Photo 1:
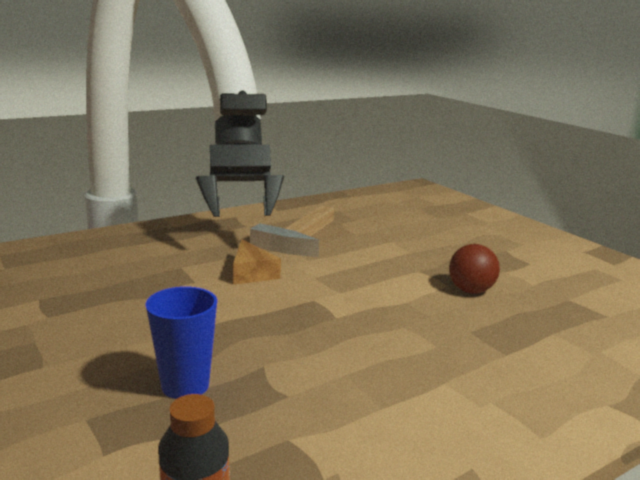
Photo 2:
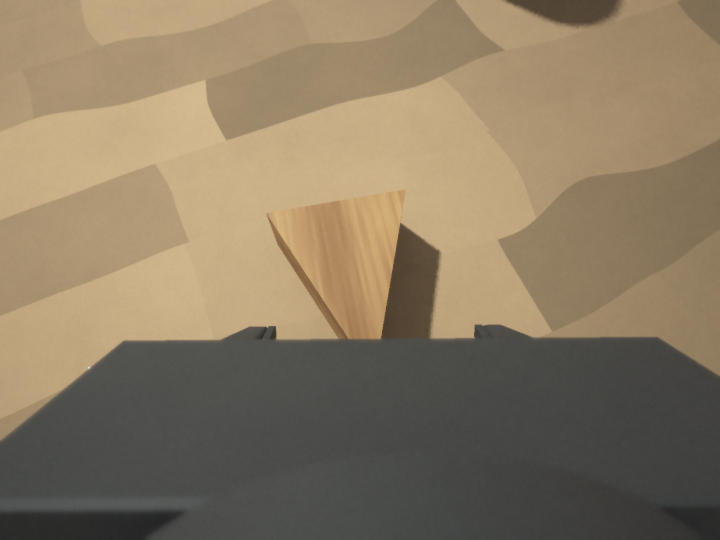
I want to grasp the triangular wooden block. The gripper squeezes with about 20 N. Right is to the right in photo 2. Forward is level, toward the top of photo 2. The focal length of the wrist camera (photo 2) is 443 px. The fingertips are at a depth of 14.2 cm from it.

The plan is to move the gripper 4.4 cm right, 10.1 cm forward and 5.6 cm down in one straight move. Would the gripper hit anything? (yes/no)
yes

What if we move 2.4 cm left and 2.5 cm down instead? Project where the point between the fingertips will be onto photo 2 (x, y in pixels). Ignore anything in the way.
[307, 351]

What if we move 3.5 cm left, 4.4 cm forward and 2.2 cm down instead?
[285, 242]
